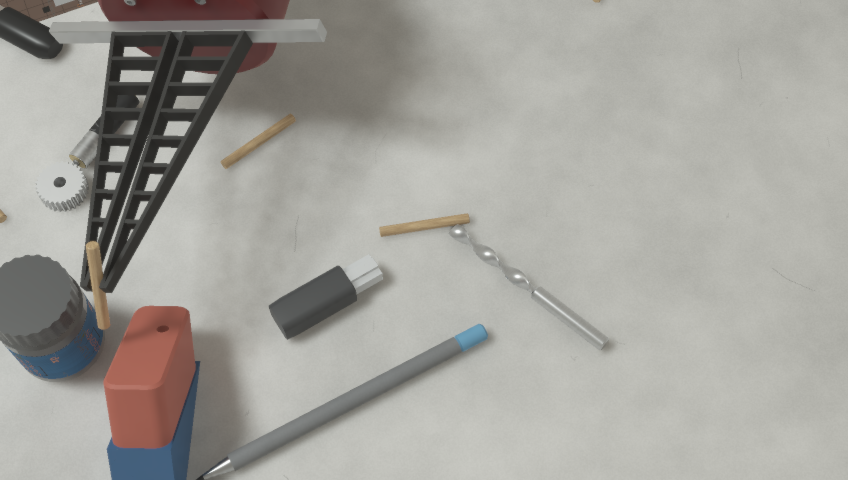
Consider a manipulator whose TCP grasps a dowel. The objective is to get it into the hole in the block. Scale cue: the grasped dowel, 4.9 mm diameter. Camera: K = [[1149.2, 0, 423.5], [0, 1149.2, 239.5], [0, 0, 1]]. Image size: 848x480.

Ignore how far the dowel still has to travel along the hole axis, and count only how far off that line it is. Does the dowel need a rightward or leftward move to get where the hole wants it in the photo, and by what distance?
Rightward, 23.0 mm
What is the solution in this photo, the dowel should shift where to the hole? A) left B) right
B
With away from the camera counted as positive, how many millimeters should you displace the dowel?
7.5 mm
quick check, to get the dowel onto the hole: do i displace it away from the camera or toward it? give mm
away from the camera, 7.5 mm
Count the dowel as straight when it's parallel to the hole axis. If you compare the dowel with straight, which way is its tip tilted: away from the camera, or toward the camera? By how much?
Away from the camera, 11 degrees
